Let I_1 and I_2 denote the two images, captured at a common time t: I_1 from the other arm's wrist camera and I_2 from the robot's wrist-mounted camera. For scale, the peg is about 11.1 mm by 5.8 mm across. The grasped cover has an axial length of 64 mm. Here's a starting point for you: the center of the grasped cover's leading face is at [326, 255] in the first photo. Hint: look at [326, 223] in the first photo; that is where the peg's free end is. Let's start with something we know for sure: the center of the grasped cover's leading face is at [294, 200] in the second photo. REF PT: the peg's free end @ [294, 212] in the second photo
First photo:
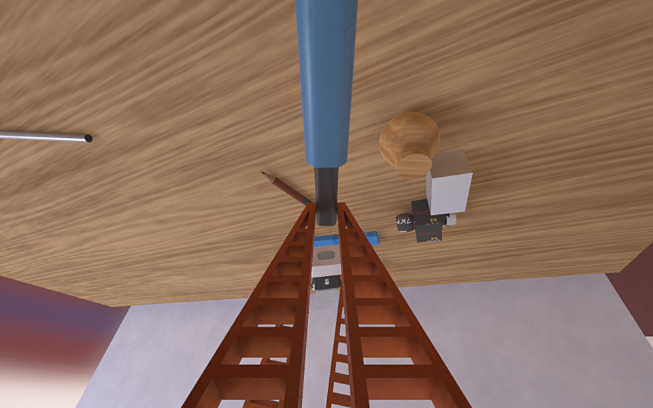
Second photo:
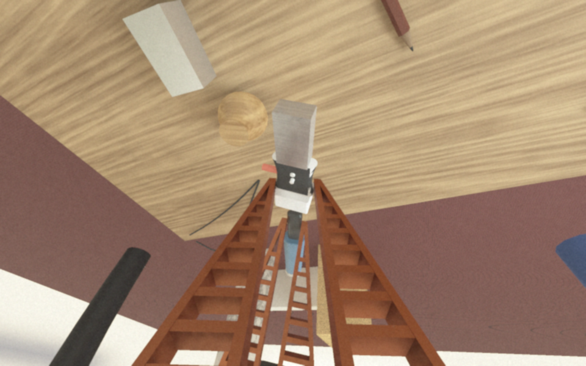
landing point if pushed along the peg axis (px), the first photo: [326, 229]
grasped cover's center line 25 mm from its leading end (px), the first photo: [326, 276]
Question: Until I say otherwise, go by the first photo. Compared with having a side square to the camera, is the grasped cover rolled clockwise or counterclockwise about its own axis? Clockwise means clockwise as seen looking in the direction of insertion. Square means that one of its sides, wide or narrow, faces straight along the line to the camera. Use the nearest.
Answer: clockwise
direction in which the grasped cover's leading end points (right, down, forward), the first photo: [-0.01, -0.73, -0.68]
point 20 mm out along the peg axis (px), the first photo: [326, 245]
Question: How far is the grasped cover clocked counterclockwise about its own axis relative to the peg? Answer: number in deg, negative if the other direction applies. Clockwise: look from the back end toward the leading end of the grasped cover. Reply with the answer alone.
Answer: -7
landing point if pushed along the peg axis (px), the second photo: [293, 218]
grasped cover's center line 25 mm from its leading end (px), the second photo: [294, 173]
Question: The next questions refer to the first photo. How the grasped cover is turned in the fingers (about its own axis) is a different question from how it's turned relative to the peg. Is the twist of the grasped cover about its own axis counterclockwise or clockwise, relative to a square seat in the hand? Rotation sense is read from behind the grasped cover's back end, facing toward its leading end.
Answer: clockwise
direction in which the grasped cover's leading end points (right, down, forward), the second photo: [0.00, 0.61, 0.80]
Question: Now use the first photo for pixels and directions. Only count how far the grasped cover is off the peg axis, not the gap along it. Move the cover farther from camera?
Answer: Yes
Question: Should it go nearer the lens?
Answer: No
